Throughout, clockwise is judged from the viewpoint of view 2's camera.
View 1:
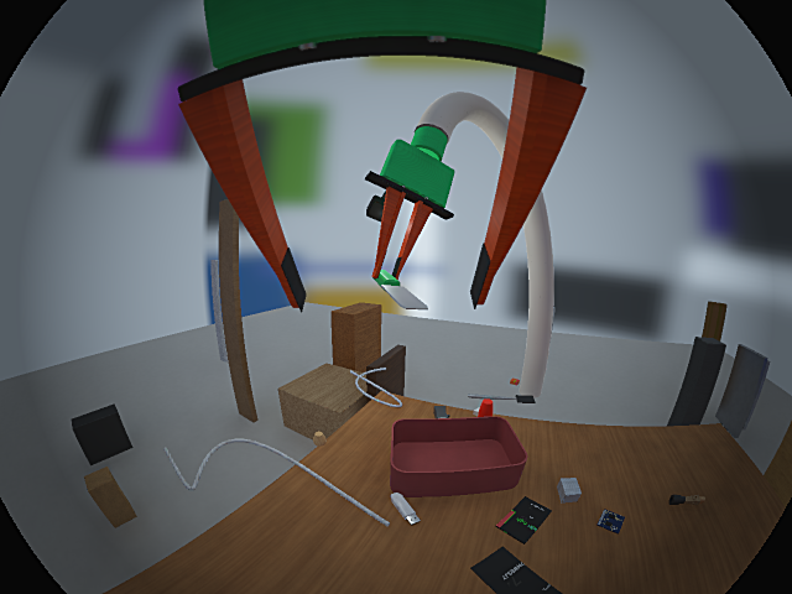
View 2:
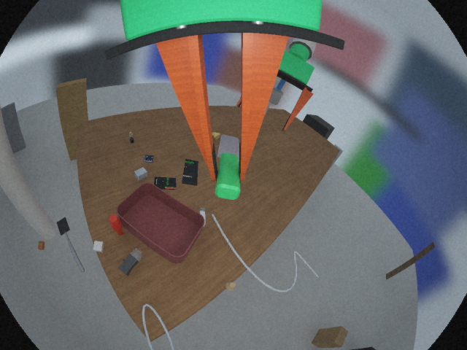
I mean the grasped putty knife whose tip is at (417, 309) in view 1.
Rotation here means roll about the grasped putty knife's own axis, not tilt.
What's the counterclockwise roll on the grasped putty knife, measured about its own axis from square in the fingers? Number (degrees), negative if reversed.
-15

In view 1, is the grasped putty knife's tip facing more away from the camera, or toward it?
toward
